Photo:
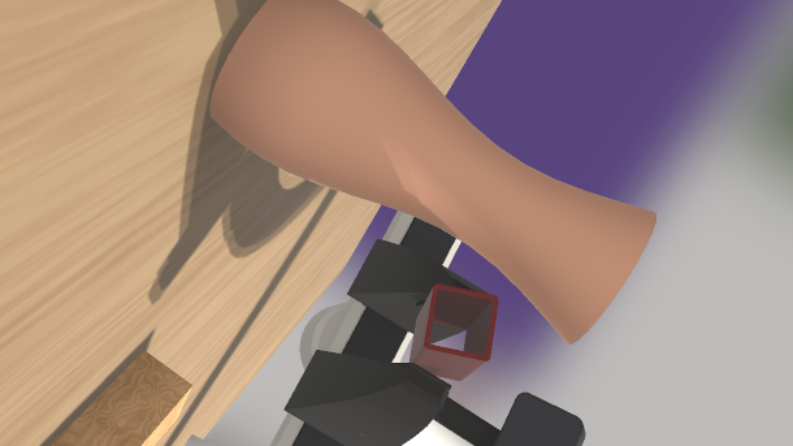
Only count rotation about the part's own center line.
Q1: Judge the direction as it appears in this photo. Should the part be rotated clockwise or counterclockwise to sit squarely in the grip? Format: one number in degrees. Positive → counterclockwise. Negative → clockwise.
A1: -17

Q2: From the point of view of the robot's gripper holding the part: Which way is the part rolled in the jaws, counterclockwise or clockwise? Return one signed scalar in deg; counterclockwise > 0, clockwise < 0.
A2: -17
